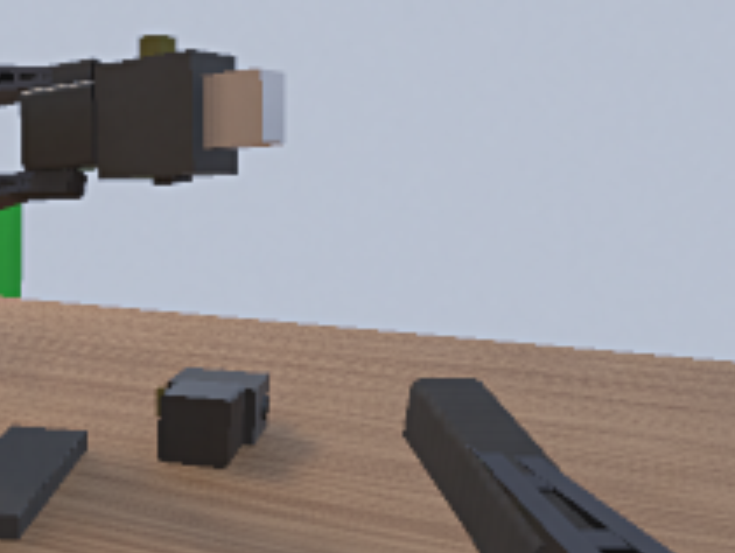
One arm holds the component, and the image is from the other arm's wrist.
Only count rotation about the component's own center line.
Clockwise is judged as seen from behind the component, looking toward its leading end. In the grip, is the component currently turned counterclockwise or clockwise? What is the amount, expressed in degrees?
18° clockwise
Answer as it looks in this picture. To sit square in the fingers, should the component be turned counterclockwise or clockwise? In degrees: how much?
18° clockwise
